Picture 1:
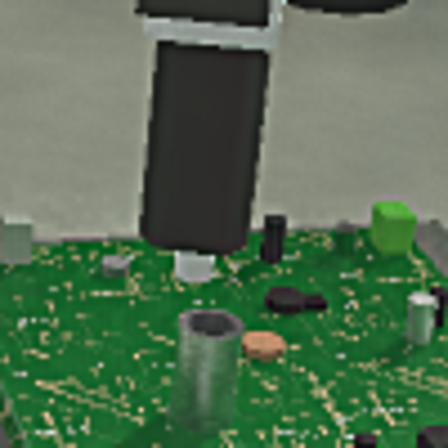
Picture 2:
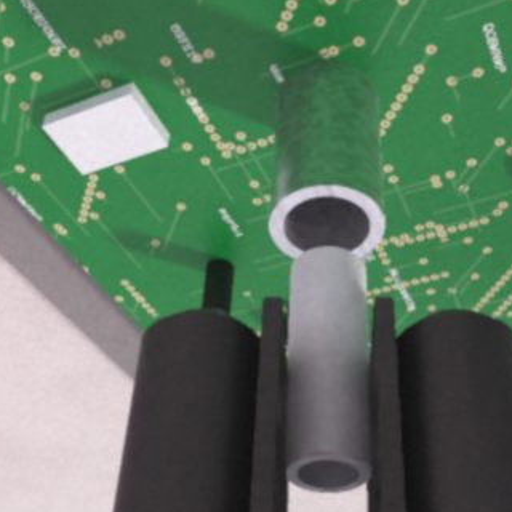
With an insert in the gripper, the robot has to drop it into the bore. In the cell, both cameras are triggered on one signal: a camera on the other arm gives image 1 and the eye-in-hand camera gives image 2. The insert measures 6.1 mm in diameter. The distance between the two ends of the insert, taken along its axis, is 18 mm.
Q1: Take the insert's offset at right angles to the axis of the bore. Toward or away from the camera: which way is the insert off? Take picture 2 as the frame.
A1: Toward the camera
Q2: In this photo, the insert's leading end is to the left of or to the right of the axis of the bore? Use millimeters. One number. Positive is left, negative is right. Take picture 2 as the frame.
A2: -0.1
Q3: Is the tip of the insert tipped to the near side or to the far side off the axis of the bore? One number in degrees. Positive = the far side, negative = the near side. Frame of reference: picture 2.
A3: 0.0
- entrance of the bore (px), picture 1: (211, 323)
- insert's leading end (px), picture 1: (193, 274)
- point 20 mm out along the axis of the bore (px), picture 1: (223, 210)
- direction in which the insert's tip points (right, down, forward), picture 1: [-0.03, 0.90, 0.44]
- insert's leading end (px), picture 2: (328, 271)
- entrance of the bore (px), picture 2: (326, 227)
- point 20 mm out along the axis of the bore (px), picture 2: (326, 420)
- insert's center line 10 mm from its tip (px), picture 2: (328, 375)
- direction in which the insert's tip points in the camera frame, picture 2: [0.03, -0.80, 0.60]
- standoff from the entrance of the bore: 8.3 mm
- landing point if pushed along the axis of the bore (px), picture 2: (328, 198)
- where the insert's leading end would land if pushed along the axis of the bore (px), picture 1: (188, 320)
